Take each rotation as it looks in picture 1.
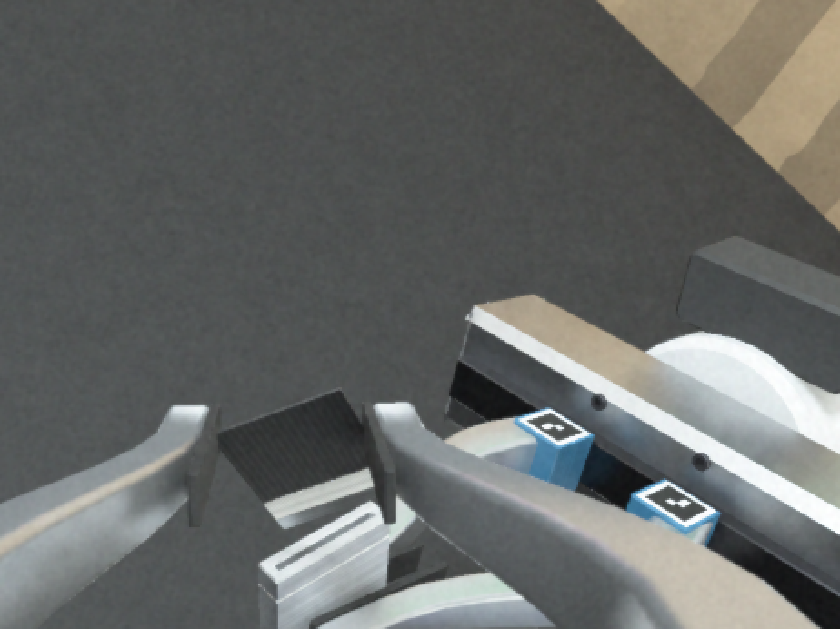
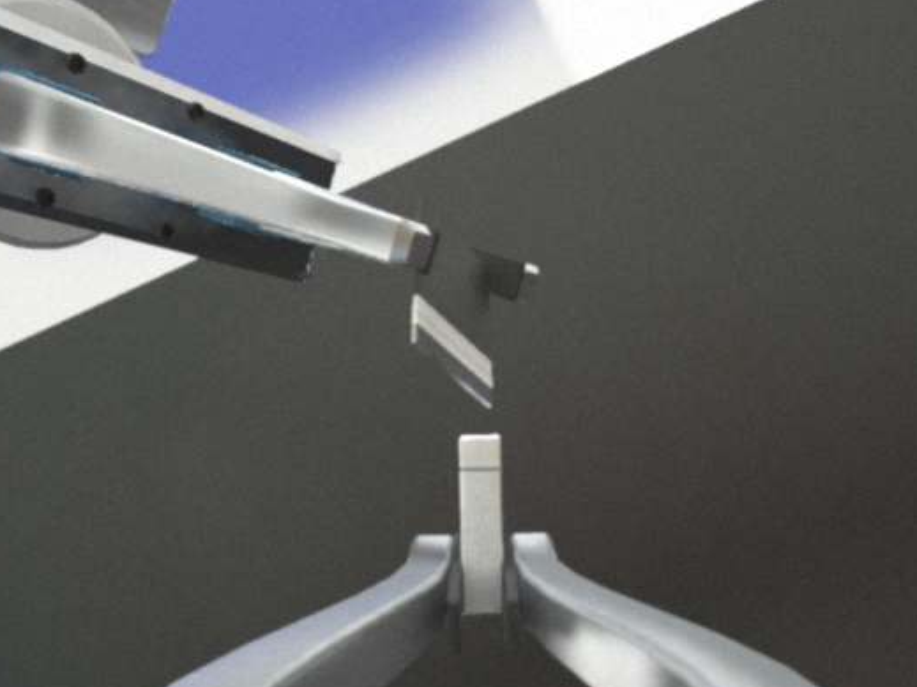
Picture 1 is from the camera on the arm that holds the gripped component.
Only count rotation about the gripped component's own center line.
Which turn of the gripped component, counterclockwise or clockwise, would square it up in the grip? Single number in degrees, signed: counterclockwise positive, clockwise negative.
-7
